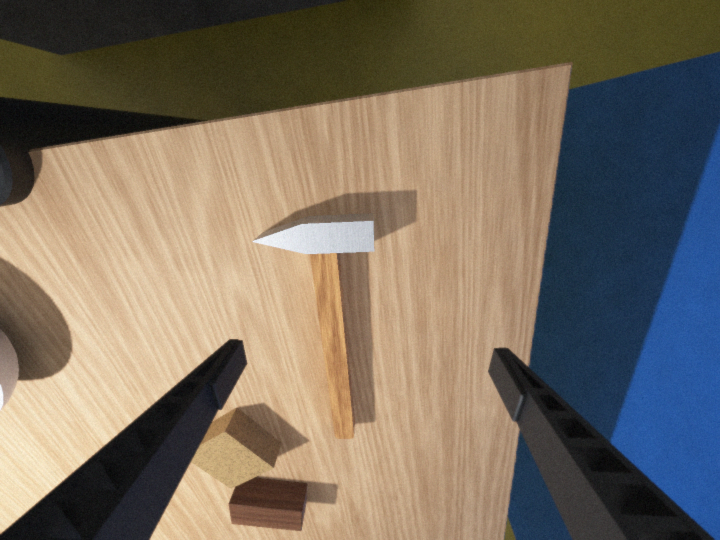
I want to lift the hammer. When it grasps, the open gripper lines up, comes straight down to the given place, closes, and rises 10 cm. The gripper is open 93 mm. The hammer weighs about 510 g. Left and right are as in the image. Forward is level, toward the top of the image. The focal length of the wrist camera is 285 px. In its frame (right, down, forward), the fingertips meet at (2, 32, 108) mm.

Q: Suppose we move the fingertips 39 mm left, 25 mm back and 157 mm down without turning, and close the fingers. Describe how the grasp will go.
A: It's held firmly, and lifts cleanly.
